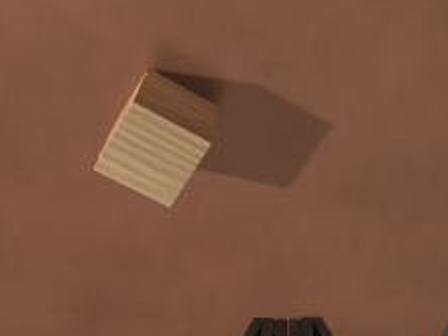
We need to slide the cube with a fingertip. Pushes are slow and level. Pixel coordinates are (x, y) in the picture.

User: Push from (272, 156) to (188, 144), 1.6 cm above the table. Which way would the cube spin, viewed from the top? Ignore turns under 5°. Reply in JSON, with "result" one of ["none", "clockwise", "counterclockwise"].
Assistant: {"result": "none"}
